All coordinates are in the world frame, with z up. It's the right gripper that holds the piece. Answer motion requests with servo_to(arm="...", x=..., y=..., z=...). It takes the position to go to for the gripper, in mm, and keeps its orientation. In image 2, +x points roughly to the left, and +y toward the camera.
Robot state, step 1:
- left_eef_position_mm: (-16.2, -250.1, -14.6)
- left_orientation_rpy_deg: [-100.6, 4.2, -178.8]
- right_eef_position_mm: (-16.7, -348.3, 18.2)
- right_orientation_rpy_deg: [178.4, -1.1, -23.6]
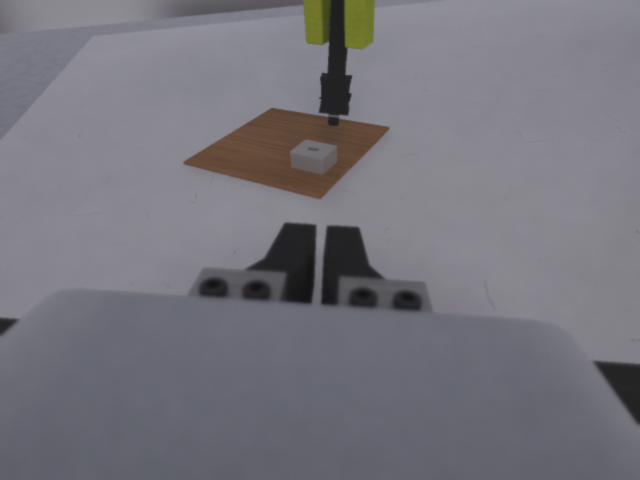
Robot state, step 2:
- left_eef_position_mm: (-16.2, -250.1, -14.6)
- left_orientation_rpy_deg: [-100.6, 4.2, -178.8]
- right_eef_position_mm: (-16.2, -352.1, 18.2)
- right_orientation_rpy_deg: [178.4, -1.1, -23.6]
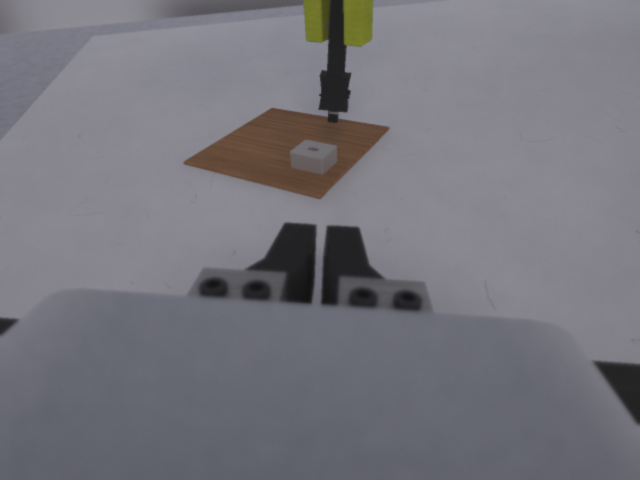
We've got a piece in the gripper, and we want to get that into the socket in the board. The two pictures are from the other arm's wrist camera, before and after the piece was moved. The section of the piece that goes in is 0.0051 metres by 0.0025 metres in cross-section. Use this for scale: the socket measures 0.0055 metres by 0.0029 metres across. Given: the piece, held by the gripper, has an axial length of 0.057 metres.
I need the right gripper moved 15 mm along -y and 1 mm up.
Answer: servo_to(arm="right", x=-16.2, y=-367.1, z=19.2)
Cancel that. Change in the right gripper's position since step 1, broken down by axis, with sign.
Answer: (0.5, -3.8, 0.0)
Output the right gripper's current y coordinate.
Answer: -352.1
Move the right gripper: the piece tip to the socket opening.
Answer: servo_to(arm="right", x=-7.8, y=-338.5, z=10.5)
